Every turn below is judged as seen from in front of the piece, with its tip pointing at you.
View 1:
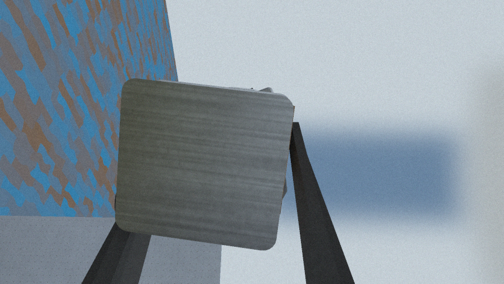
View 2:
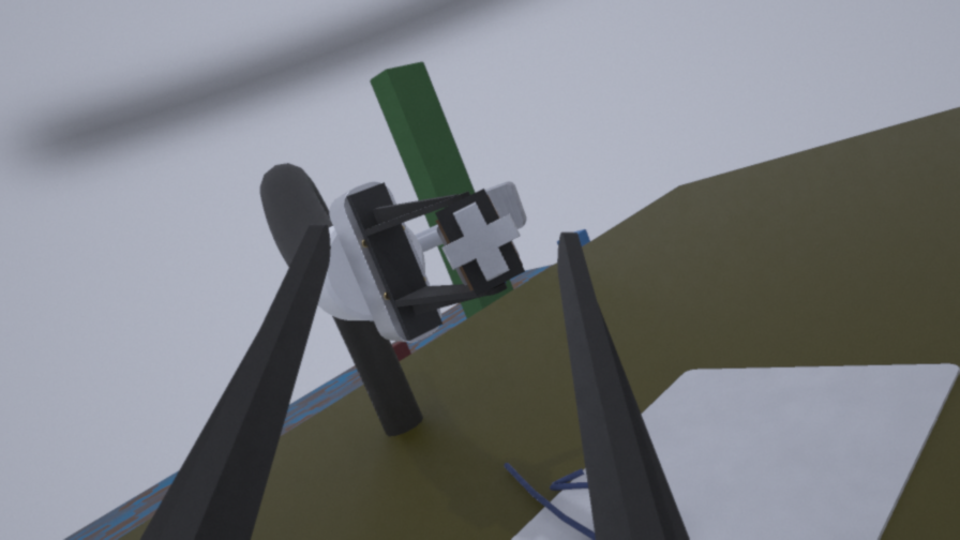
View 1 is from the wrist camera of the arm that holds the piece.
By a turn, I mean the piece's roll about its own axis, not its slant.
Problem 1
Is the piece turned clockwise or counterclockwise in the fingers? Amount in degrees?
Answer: 5 degrees counterclockwise
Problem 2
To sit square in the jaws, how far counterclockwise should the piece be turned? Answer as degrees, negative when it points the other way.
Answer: -5
